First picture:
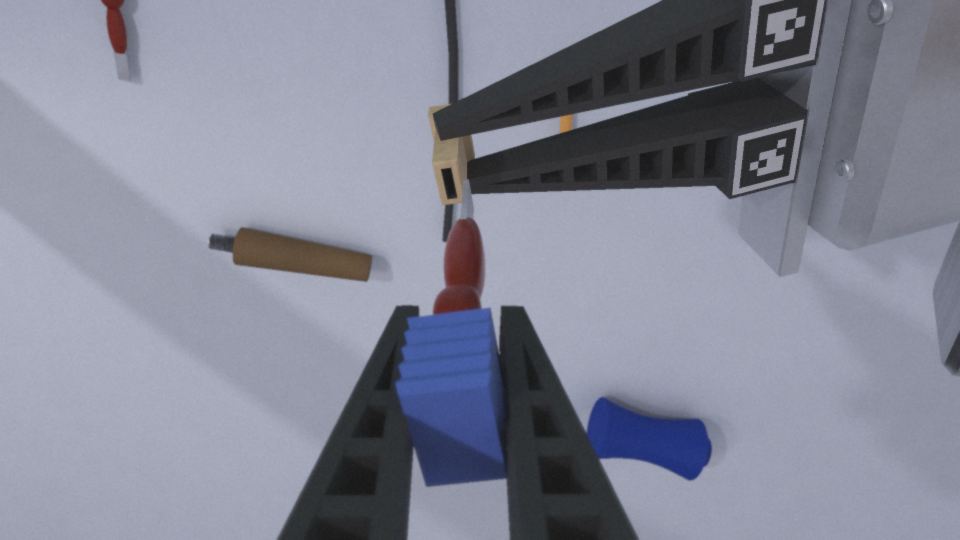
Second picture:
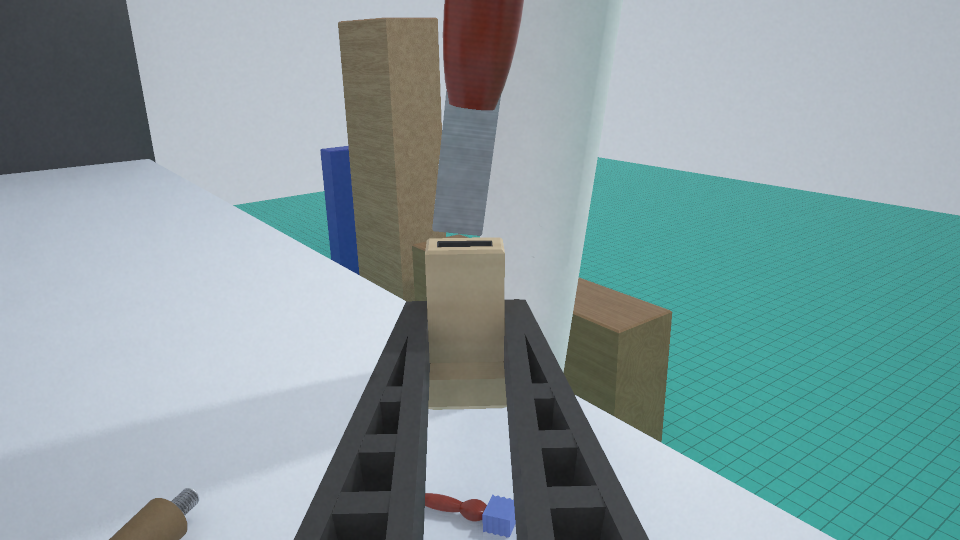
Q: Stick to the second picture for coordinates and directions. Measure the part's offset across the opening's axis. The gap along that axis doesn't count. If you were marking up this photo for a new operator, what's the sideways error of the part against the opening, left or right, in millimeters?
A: Left, 0.9 mm
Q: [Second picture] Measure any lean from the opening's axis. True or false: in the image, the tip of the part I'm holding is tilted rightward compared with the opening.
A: False
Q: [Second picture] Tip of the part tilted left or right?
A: Left
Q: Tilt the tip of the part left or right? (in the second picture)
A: Right
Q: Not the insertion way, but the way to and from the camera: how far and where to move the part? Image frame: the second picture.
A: 3.8 mm farther from the camera
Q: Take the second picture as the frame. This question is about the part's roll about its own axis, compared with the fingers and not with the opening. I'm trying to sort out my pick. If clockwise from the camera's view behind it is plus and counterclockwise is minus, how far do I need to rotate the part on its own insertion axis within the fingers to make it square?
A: 10°
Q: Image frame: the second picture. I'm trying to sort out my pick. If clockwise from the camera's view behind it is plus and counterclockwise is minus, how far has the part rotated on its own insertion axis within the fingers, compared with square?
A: -10°
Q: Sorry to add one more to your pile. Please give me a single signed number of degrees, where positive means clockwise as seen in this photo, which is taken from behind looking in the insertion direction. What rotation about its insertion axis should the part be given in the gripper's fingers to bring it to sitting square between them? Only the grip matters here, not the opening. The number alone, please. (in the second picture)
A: 10
